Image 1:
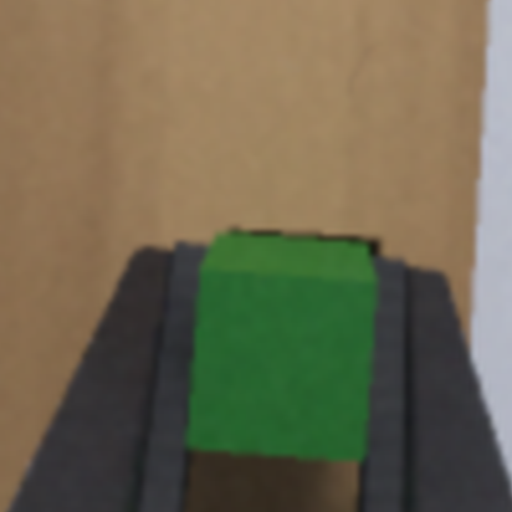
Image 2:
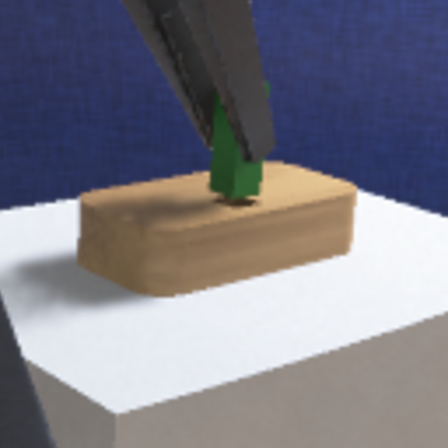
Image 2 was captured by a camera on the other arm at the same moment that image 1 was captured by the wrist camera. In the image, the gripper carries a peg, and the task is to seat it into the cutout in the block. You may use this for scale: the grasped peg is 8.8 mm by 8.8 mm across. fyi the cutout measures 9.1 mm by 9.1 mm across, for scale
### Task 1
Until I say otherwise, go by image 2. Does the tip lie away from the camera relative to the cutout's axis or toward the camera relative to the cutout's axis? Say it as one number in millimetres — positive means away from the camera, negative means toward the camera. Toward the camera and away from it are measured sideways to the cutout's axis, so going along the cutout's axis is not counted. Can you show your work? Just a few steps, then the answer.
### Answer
Tip at (234, 192), cutout at (236, 201)
Gap along the axis ≈ 1.9 mm
Pushed straight in, it lands at (233, 200)
Its miss has a component of 0.8 px away from the camera
Scale that way ≈ 1.15 px/mm
Offset = 0.8 / 1.15 = 0.7 mm
Final answer: +0.7
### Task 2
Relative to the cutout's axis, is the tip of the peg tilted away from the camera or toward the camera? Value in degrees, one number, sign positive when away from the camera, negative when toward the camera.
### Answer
-2
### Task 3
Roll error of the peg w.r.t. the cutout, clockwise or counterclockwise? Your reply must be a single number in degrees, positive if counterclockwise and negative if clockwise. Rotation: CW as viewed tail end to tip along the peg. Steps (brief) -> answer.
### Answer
Across its tip, its midline runs from (220, 194) to (248, 190)
Matched to the cutout, that would run from (220, 194) to (247, 190)
So it's rolled about 1° clockwise
Final answer: -1
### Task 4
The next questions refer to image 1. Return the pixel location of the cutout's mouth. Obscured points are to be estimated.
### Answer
(300, 311)
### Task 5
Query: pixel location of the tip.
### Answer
(285, 313)
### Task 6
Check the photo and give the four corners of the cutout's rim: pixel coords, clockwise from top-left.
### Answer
(228, 228), (382, 238), (373, 394), (218, 384)
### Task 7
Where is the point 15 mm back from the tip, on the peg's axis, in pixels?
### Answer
(283, 340)
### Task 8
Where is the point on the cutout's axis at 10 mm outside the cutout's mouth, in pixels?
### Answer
(301, 335)
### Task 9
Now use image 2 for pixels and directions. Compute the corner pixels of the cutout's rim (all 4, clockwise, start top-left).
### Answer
(209, 199), (237, 194), (263, 203), (234, 208)
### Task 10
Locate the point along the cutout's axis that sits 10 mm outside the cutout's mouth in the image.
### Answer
(238, 160)
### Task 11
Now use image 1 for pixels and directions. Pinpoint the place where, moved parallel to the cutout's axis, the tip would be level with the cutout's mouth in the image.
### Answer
(285, 309)
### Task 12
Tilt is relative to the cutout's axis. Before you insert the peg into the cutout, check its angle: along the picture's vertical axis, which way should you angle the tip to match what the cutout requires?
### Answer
Up
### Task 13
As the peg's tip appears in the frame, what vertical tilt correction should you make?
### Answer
Tip tilted up
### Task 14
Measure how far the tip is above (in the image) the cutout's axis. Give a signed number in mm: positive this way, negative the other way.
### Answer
+0.1
